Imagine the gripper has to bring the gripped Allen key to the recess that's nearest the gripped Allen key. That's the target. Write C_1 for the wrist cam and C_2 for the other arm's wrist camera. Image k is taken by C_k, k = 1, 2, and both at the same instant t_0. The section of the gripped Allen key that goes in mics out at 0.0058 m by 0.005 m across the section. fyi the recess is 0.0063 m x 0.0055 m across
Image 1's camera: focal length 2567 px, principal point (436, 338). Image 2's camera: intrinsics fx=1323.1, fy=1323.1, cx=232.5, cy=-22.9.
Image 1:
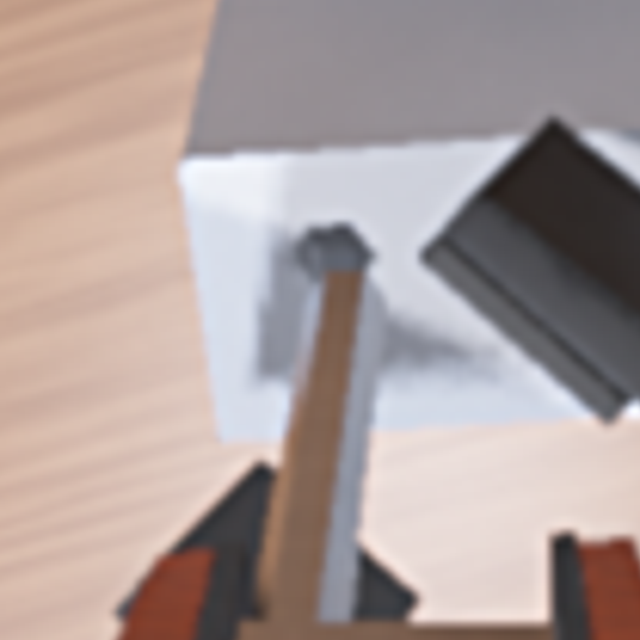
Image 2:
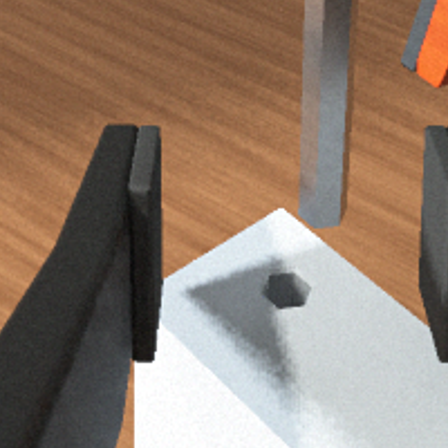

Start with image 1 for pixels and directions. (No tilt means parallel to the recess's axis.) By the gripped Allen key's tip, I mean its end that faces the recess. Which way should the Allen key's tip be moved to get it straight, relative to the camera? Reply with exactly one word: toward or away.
away
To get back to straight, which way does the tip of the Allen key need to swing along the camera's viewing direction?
Away from the camera
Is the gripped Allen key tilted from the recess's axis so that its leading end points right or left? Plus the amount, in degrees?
Right, 2°
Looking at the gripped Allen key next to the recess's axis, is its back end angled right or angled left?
Left
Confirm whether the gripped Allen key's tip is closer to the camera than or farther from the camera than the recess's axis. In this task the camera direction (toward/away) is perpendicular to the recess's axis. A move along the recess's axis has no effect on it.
Closer
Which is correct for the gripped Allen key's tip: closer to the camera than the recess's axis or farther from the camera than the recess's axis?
Closer
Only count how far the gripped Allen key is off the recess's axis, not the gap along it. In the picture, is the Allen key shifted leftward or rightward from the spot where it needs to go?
It's shifted rightward.
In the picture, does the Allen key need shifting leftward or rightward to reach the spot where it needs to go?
It needs shifting leftward.
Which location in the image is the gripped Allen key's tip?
(348, 298)
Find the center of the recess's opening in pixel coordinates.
(334, 258)
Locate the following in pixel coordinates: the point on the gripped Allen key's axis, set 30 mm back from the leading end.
(311, 548)
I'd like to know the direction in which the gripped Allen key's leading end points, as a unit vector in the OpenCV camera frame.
[0.04, -0.52, 0.85]
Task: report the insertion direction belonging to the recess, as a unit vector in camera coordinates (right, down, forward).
[0.01, -0.49, 0.87]
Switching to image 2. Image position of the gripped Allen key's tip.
(322, 214)
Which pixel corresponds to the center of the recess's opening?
(287, 287)
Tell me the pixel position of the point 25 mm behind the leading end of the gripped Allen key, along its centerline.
(329, 44)
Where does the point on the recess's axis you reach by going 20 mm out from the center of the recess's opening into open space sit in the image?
(298, 166)
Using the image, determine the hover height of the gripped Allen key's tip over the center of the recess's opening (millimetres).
12 mm
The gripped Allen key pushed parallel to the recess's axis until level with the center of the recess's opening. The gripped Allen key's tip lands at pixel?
(314, 284)
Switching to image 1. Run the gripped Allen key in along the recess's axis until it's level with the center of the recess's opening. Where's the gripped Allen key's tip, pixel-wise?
(354, 222)
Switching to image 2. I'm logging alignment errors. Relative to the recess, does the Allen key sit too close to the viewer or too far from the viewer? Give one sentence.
It sits too far from the viewer.
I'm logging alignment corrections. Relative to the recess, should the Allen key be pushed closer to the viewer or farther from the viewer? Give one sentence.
It should be pushed closer to the viewer.
